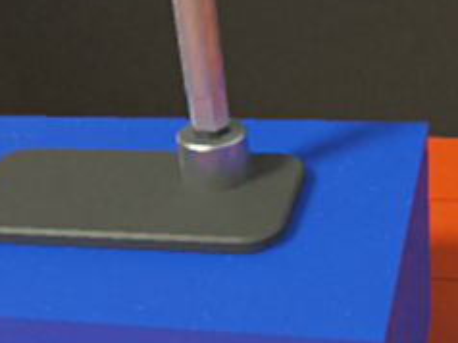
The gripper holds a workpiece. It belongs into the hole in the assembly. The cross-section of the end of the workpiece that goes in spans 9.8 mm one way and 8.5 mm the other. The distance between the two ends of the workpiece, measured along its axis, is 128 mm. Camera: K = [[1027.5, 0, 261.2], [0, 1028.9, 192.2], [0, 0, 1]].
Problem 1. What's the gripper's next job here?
It's lined up and straight, so slide it straight in.
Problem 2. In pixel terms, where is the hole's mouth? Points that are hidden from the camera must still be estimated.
(211, 131)
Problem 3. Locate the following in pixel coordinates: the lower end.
(210, 125)
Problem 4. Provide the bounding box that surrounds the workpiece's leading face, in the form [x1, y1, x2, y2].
[195, 118, 226, 131]
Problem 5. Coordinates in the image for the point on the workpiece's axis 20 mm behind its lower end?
(200, 50)
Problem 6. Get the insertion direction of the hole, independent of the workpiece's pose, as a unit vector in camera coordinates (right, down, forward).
[0.10, 0.87, 0.49]
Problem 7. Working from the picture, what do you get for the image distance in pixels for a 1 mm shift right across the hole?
4.0
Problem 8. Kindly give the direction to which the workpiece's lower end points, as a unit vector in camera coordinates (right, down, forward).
[0.09, 0.87, 0.49]
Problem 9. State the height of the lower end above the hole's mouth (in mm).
2
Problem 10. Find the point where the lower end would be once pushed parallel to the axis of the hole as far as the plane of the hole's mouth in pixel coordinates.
(211, 131)
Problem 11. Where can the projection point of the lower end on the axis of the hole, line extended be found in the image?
(211, 124)
